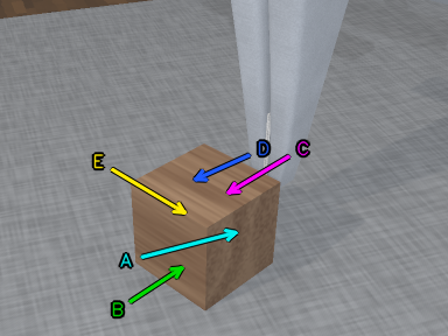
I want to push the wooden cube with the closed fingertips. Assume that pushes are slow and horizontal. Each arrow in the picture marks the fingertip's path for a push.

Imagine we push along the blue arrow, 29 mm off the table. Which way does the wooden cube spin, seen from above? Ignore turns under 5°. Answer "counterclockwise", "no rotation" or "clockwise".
counterclockwise
